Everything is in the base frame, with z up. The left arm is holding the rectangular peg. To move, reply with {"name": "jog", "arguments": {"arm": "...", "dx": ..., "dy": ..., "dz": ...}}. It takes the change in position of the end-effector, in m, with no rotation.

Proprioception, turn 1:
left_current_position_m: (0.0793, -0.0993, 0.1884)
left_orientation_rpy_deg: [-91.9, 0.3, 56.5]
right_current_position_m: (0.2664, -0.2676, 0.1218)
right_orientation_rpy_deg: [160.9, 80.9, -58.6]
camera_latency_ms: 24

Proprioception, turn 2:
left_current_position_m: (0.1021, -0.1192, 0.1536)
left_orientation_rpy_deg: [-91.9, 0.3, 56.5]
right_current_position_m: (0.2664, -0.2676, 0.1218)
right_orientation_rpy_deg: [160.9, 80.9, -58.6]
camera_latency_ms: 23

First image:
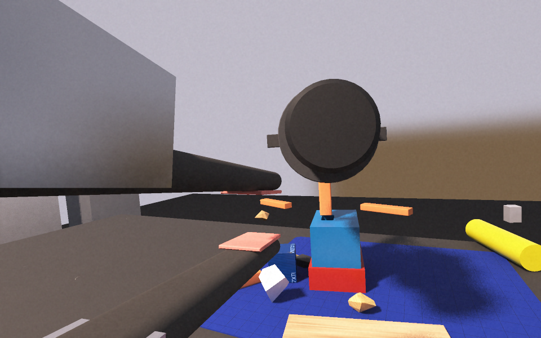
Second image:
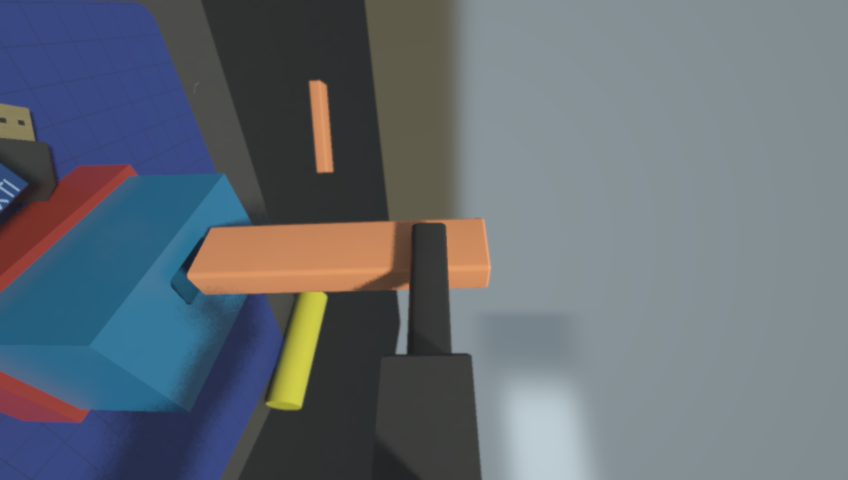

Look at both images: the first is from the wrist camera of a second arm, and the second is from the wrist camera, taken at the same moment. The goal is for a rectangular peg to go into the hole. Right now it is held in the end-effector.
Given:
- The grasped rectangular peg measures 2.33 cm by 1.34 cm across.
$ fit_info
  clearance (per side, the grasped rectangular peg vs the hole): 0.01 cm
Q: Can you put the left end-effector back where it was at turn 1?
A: {"name": "jog", "arguments": {"arm": "left", "dx": -0.0228, "dy": 0.0199, "dz": 0.0348}}
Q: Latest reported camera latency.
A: 23 ms
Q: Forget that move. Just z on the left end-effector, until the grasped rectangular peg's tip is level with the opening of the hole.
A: {"name": "jog", "arguments": {"arm": "left", "dx": 0.0000, "dy": 0.0000, "dz": -0.0040}}
